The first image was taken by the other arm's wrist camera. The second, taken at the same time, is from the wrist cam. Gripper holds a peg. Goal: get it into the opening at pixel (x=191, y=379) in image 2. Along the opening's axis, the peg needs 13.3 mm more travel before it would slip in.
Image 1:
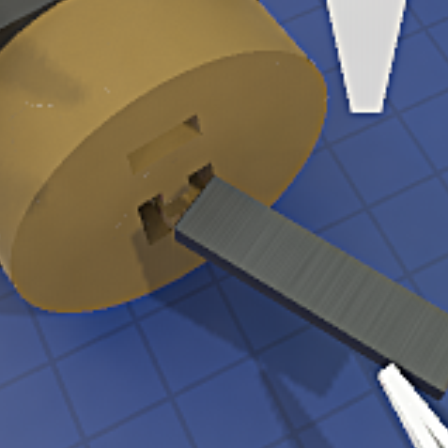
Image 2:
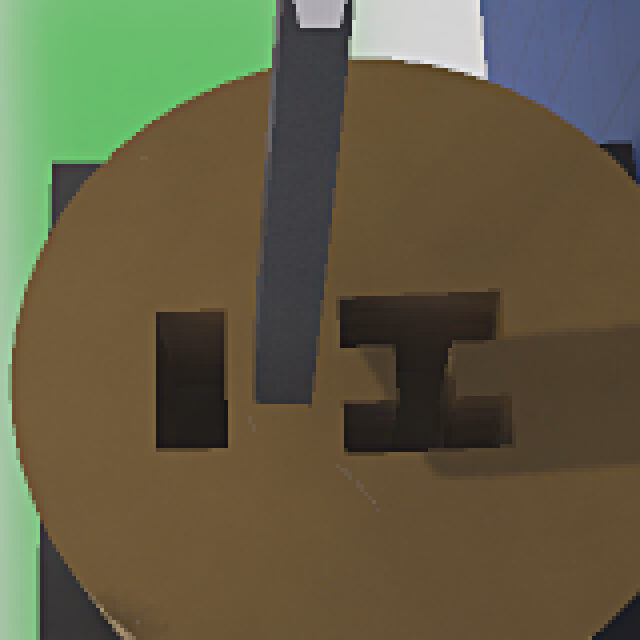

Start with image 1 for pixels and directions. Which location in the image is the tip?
(193, 206)
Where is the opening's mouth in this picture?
(165, 144)
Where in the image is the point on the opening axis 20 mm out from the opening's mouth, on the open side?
(205, 197)
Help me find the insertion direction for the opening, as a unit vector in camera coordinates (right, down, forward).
[-0.60, -0.65, 0.46]
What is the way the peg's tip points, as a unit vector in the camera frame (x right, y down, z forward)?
[-0.86, -0.47, 0.22]
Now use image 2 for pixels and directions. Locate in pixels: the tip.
(282, 355)
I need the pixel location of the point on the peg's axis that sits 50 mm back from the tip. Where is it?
(306, 71)
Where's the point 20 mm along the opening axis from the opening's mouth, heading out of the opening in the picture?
(180, 333)
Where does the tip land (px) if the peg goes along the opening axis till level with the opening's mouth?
(284, 384)
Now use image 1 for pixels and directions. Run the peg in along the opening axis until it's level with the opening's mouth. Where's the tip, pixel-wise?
(167, 171)
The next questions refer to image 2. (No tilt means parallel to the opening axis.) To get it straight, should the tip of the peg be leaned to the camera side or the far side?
Lean it 22° to the far side.
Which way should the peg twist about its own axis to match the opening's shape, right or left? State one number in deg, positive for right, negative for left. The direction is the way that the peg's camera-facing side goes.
2
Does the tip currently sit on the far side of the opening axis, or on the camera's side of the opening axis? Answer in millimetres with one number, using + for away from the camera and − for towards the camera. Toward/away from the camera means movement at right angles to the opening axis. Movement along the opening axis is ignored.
-2.9
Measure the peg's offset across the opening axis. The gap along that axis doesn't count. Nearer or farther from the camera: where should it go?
farther
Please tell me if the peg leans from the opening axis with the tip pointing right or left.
left
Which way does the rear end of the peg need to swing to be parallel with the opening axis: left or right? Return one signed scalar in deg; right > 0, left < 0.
-8
